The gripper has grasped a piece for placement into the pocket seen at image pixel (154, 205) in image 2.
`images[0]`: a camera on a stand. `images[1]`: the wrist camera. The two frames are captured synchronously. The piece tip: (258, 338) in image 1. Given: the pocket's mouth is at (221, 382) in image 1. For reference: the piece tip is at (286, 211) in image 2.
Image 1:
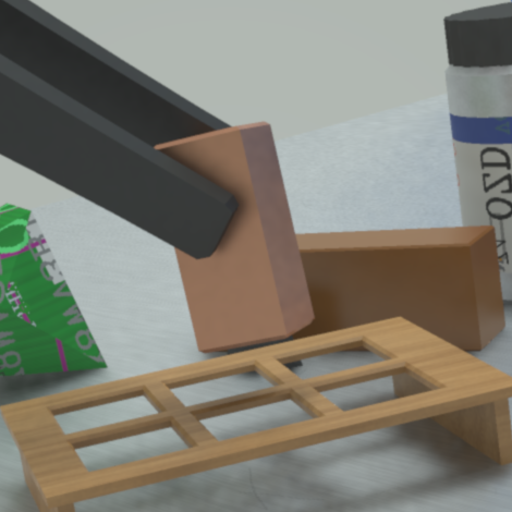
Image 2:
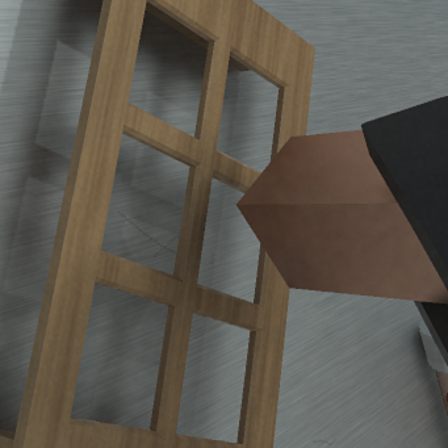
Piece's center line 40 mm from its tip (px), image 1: (212, 138)
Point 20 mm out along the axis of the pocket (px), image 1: (206, 290)
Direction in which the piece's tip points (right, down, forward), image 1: [0.23, 0.97, 0.09]
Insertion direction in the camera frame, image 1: [0.15, 0.96, 0.24]
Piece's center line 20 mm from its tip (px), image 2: (387, 210)
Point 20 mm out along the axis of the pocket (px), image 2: (255, 205)
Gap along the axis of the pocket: 13.1 mm
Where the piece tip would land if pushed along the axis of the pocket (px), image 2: (224, 210)
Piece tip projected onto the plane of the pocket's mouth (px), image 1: (268, 401)
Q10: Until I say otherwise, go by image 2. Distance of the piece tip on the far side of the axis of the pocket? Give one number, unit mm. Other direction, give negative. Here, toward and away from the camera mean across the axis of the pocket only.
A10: 19.7
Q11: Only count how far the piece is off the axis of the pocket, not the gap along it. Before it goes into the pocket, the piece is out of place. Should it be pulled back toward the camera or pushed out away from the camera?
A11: Pulled back
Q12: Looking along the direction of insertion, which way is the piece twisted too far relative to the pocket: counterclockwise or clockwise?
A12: clockwise
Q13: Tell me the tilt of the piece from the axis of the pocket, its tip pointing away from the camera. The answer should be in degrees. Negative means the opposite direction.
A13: 9.8
